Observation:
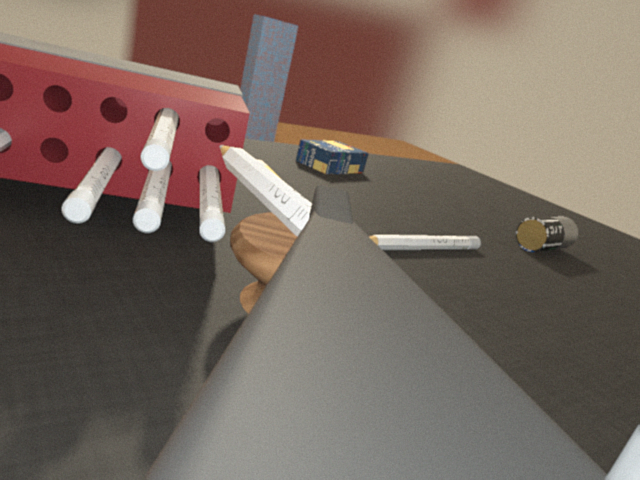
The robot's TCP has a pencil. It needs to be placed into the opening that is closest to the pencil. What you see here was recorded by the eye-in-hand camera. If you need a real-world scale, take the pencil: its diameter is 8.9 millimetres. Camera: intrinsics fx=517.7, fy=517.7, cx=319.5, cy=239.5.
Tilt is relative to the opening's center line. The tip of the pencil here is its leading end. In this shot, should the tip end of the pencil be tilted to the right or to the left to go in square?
It should be tilted to the right.
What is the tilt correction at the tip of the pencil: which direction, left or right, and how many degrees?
Right, 12.4°
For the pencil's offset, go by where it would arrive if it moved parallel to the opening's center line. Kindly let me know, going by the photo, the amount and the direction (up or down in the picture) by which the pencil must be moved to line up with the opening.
Down, 1.2 mm
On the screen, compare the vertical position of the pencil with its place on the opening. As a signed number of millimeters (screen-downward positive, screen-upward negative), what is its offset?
-1.2 mm
